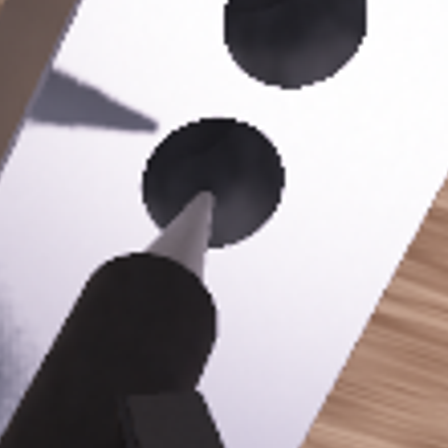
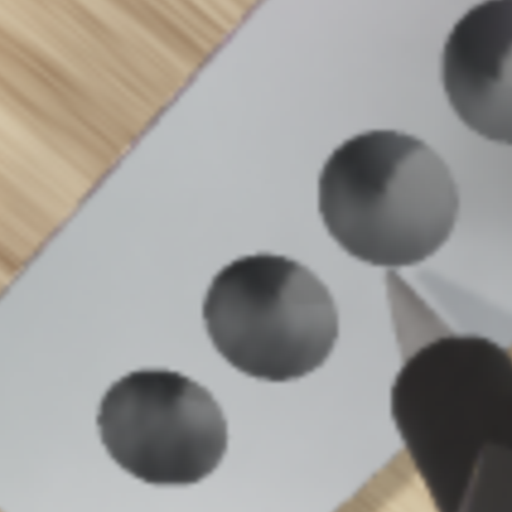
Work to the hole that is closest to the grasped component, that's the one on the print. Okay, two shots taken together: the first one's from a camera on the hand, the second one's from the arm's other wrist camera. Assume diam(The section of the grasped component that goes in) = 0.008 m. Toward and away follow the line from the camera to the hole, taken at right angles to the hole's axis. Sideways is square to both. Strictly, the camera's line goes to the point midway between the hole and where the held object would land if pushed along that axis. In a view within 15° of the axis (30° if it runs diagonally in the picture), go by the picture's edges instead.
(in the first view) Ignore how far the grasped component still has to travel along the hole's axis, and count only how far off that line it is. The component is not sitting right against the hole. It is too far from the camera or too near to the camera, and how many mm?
Too near to the camera, by 4.3 mm.
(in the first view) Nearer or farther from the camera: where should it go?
farther
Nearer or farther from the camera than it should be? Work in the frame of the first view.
nearer
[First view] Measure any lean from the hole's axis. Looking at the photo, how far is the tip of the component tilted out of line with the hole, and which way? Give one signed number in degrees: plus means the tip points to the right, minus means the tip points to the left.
20°
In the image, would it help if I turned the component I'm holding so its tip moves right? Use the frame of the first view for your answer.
No
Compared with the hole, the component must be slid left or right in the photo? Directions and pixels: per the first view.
Right
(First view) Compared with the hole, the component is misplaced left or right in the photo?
Left
